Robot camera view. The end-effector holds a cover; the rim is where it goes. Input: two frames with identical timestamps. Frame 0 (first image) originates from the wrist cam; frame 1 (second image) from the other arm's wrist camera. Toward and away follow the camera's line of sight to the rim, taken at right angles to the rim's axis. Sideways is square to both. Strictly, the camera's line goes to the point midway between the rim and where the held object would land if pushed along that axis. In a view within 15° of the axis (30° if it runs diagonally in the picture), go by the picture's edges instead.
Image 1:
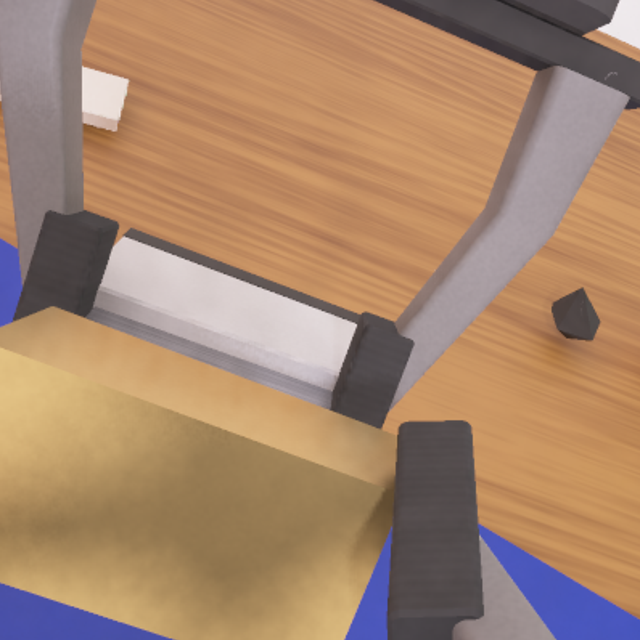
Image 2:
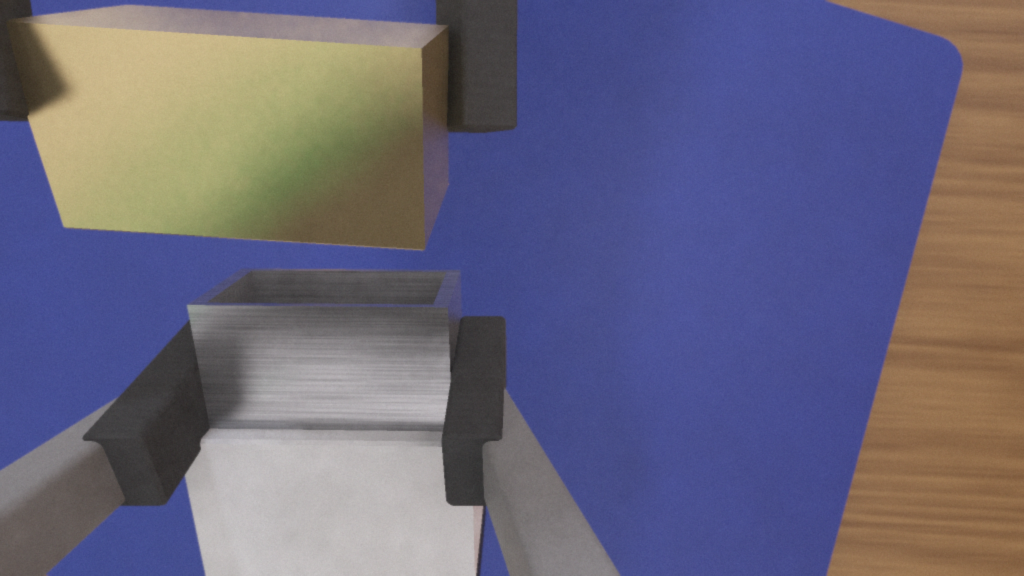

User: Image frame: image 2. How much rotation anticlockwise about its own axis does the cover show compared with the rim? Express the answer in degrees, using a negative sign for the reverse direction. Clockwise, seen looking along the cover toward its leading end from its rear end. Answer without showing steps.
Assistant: 0
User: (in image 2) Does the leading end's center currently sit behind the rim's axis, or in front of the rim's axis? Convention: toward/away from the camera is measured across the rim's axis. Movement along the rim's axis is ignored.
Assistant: In front
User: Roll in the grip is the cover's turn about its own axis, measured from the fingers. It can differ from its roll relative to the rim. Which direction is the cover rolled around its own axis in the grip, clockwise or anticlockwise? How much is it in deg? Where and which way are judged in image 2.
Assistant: Clockwise, 24 deg
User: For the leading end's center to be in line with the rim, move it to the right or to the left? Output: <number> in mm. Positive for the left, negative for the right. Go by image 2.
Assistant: -7.2
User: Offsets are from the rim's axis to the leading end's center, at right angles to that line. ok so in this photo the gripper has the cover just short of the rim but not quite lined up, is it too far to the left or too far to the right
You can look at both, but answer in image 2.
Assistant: too far to the left
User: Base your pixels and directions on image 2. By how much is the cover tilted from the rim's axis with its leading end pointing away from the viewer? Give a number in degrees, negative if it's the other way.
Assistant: 10
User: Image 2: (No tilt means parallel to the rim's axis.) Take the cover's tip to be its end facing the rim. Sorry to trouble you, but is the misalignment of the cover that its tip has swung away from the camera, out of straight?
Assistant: Yes
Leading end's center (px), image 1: [199, 456]
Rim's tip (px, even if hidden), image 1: [173, 457]
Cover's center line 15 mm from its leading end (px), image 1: [177, 491]
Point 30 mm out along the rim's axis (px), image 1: [126, 564]
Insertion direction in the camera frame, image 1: [-0.07, -0.38, 0.92]
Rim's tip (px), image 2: [335, 286]
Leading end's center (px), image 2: [280, 205]
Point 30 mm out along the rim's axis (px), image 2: [317, 112]
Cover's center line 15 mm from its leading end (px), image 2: [266, 106]
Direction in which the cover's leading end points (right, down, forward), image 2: [-0.06, 0.88, 0.48]
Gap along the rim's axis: 16.8 mm
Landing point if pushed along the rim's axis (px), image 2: [292, 307]
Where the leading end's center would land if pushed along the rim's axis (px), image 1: [218, 407]
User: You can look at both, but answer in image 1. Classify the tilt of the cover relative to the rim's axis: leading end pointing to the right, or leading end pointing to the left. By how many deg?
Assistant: Right, 4 deg
